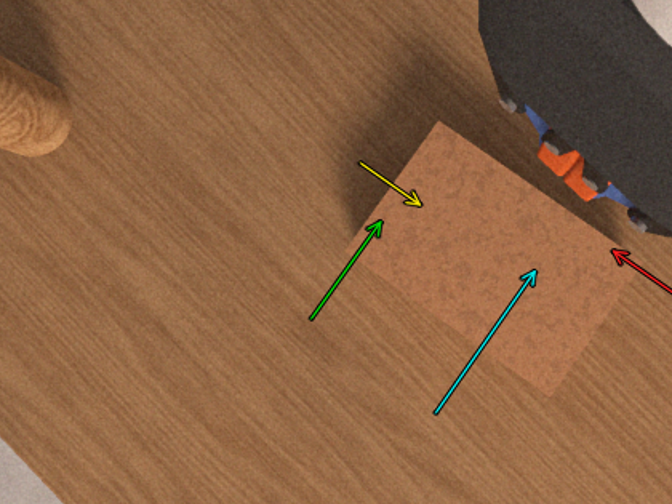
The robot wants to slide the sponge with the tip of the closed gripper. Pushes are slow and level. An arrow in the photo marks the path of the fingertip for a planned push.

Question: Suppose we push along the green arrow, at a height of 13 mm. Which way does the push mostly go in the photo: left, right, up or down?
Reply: up

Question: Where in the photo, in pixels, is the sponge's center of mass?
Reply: (492, 259)

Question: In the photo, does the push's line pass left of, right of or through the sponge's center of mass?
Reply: Left of it

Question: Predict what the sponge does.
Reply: It slides, and turns clockwise by about 20° (seen from above).
